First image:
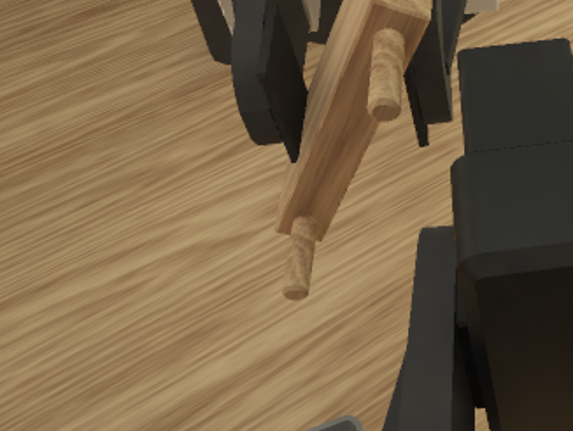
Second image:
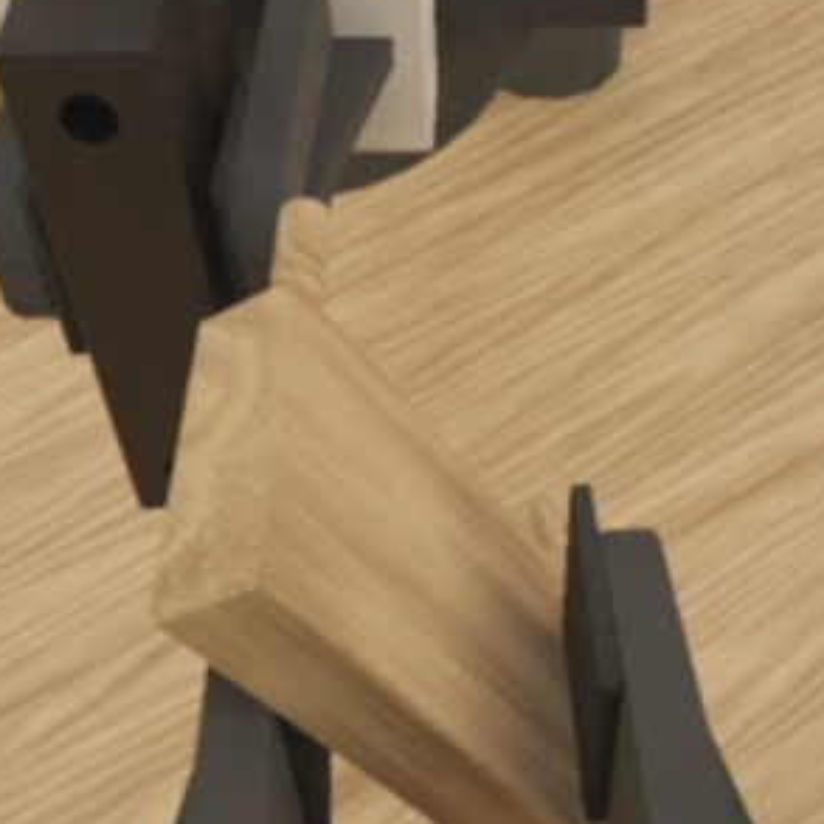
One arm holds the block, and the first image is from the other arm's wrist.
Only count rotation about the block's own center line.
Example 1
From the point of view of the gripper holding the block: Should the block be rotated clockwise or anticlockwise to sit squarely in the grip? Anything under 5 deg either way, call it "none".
Clockwise
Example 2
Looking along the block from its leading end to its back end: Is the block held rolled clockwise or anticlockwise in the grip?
Clockwise
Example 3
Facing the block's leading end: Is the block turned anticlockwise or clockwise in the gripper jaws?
Clockwise
